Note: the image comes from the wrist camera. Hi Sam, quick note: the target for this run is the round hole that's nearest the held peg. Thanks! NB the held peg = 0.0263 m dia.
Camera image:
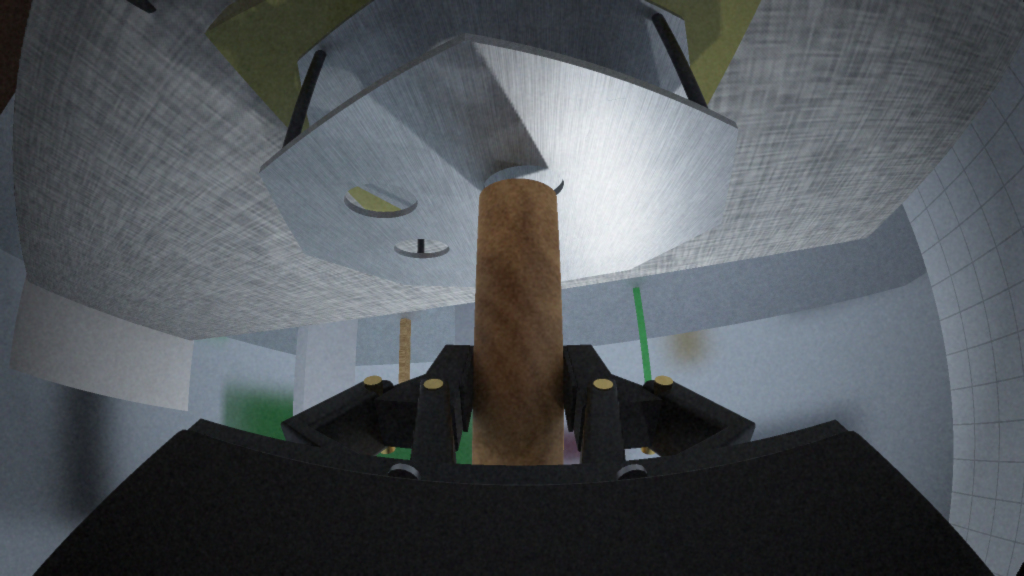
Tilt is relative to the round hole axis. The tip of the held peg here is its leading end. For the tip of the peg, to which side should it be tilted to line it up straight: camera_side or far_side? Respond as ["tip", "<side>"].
["tip", "camera_side"]
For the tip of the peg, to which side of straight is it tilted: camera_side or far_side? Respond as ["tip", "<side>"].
["tip", "far_side"]
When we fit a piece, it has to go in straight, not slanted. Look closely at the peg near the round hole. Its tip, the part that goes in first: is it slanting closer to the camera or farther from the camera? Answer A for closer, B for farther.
B
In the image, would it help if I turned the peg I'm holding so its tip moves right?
No
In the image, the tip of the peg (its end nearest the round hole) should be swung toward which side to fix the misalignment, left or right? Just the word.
left
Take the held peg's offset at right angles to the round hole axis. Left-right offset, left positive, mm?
2.3 mm
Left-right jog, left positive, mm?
-2.3 mm
